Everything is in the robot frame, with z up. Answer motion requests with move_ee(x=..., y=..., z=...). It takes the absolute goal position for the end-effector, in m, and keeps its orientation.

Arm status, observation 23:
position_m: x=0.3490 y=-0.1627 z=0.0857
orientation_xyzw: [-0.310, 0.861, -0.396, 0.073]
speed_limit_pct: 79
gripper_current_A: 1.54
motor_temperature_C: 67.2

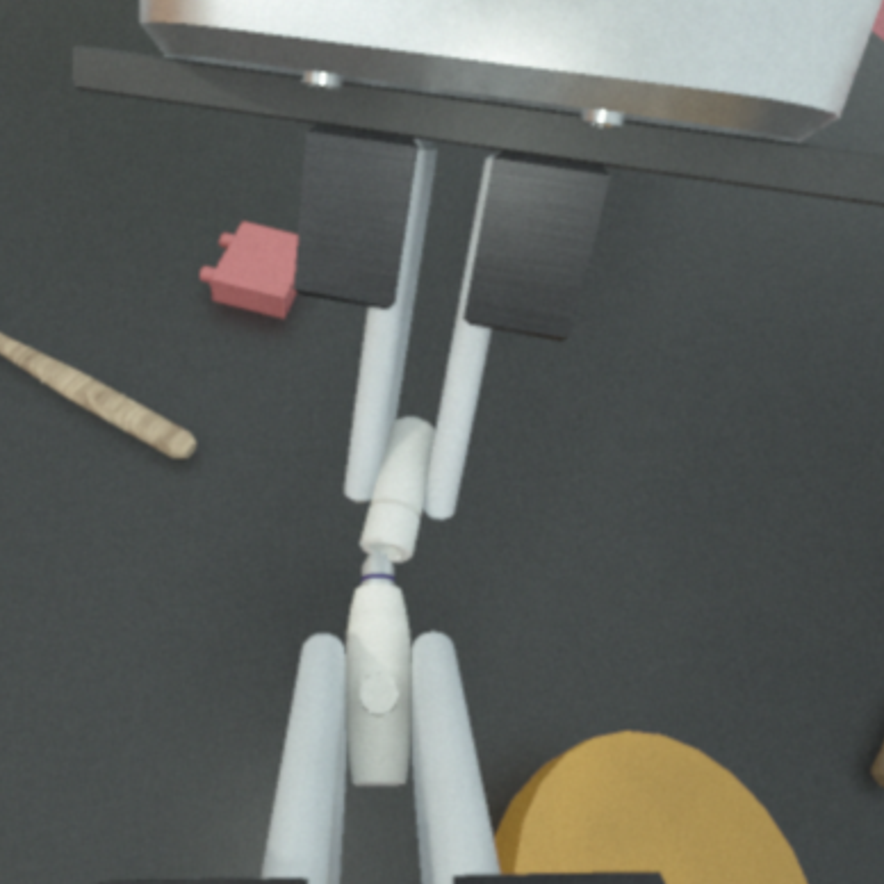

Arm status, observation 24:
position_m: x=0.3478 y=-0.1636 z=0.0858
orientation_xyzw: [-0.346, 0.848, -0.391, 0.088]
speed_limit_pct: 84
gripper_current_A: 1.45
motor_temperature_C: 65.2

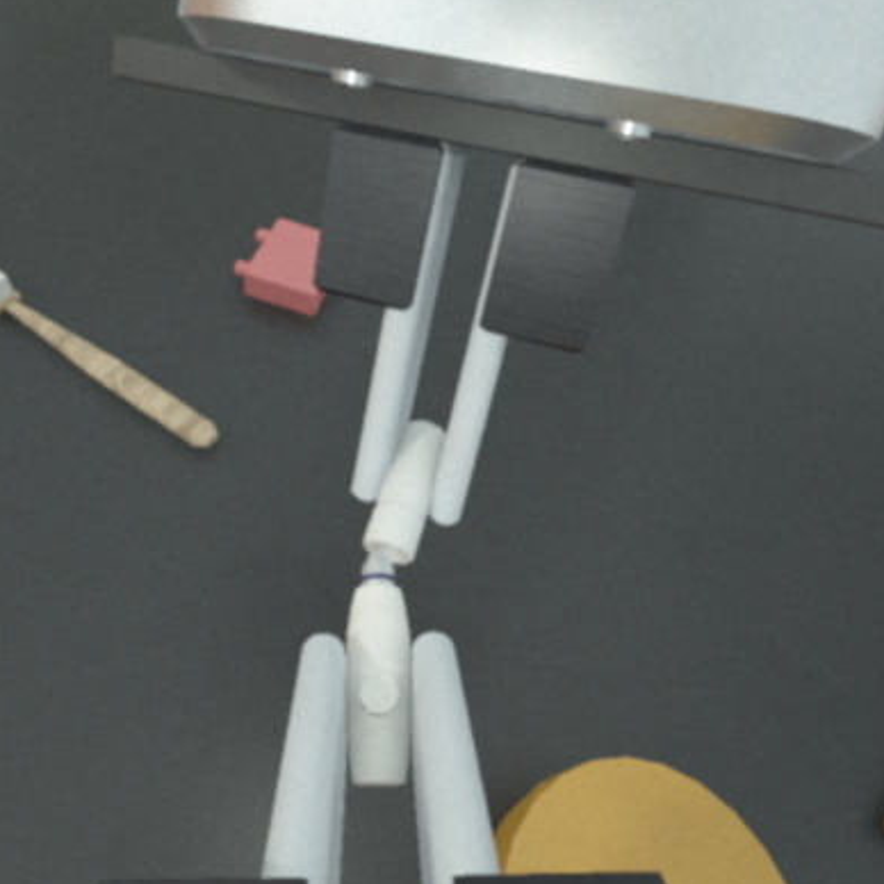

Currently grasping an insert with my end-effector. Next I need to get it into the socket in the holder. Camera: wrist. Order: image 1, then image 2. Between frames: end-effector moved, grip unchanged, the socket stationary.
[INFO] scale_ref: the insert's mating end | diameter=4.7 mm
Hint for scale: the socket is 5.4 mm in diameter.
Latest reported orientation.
[-0.346, 0.848, -0.391, 0.088]
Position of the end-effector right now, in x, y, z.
x=0.3478 y=-0.1636 z=0.0858
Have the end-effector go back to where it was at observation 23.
move_ee(x=0.3490, y=-0.1627, z=0.0857)
